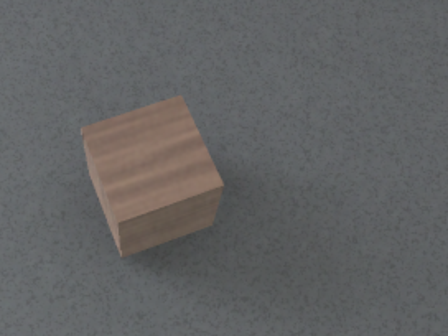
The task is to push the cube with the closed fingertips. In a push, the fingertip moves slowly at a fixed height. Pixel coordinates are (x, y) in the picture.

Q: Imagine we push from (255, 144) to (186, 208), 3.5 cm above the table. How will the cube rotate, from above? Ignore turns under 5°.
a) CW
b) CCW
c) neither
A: a
